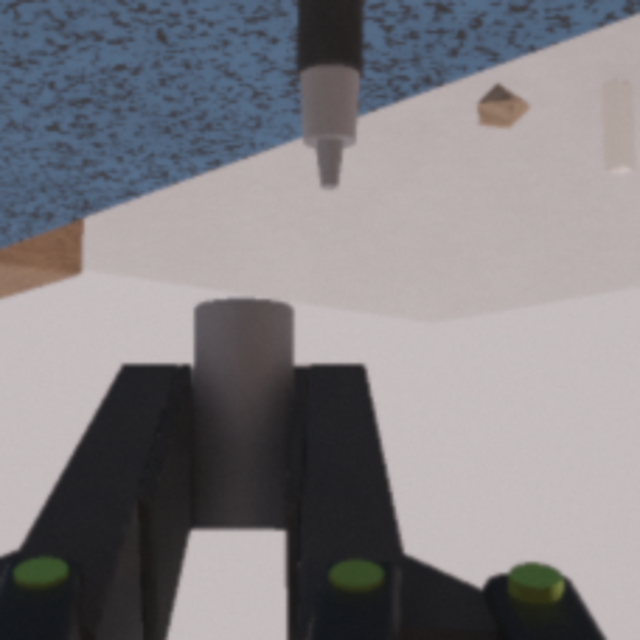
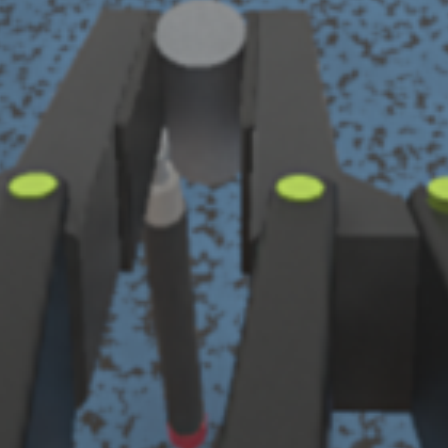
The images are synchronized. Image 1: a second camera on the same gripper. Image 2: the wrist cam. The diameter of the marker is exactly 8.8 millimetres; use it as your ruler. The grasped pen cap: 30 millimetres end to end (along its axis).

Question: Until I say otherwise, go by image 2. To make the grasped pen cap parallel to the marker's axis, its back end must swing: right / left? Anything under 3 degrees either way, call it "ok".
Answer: ok

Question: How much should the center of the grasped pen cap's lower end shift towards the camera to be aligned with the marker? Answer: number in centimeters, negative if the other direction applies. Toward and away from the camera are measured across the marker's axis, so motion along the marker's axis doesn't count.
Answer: -1.6

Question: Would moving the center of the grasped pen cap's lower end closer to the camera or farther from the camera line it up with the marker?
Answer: farther
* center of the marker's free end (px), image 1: [329, 187]
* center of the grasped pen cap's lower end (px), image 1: [244, 306]
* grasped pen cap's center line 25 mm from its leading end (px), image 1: [242, 494]
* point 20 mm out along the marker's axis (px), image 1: [329, 320]
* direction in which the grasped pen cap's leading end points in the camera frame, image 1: [0.00, -0.98, 0.18]
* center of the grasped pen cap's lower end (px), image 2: [208, 152]
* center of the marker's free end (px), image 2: [155, 154]
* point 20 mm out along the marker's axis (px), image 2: [148, 86]
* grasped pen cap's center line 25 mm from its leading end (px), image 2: [202, 52]
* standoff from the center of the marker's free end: 2.1 cm
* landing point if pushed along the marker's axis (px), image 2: [213, 222]
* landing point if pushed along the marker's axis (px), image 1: [246, 158]

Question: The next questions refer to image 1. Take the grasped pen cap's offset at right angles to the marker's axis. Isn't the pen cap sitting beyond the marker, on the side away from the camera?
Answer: No

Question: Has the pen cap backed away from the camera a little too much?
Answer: No

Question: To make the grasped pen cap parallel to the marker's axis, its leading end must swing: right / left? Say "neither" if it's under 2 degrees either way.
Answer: neither
